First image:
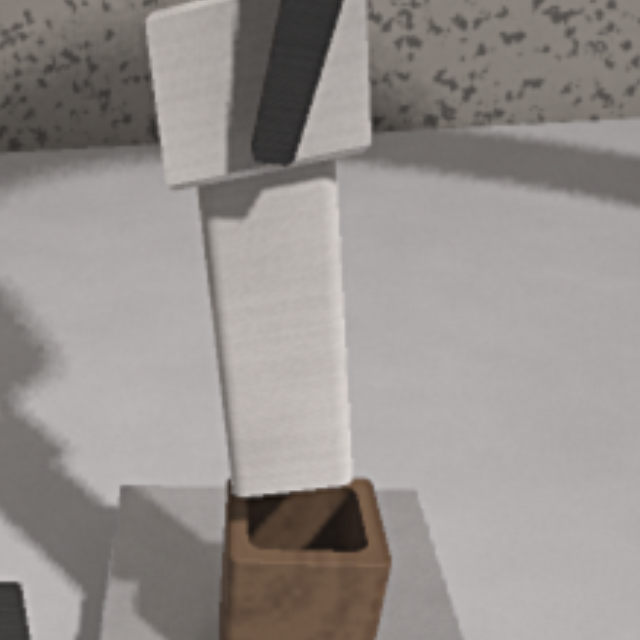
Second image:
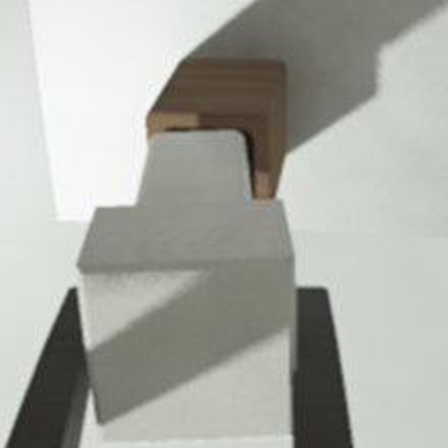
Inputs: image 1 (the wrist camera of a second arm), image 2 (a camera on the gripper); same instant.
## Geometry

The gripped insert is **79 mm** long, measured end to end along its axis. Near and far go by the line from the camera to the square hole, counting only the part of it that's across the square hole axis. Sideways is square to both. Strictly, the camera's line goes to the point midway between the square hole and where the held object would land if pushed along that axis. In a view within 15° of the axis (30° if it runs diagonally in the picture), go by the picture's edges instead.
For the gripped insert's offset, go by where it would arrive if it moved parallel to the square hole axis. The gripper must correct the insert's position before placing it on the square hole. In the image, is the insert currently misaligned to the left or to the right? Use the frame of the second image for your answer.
To the left
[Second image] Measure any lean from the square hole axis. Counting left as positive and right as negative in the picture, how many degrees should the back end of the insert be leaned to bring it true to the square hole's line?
6°
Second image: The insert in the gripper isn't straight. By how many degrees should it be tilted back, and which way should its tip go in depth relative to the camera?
12°, tip toward the camera
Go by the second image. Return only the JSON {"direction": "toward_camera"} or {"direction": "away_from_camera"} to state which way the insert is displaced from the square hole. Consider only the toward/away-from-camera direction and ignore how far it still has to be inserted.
{"direction": "toward_camera"}
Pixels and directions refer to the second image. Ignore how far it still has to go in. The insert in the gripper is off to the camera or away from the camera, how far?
To the camera, 3.6 mm.
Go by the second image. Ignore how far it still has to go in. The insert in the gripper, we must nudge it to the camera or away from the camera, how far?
Away from the camera, 3.6 mm.
